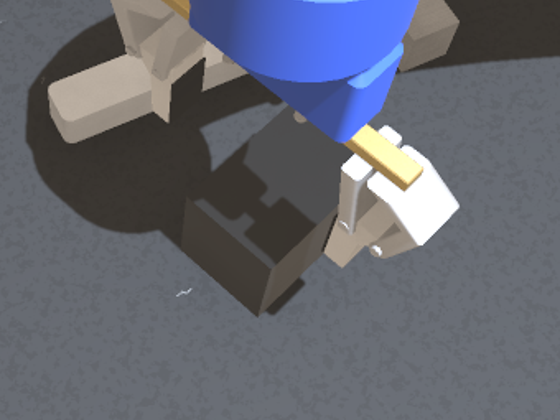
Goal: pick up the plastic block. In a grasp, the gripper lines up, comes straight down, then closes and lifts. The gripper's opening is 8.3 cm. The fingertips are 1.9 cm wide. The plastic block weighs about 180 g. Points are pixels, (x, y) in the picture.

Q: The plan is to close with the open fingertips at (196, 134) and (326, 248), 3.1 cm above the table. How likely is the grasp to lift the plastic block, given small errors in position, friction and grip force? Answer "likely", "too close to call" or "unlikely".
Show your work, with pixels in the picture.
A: Way in: clear.
The fingers overlap it by 2.3 cm from their tips.
Width at the pads: 4.9 cm
Once gripped, the pads press on it head-on.
Weight: about 180 g
Center of mass: (276, 209), 0.1 cm horizontally from the middle of where it's gripped
The pads can hold that.
Answer: likely
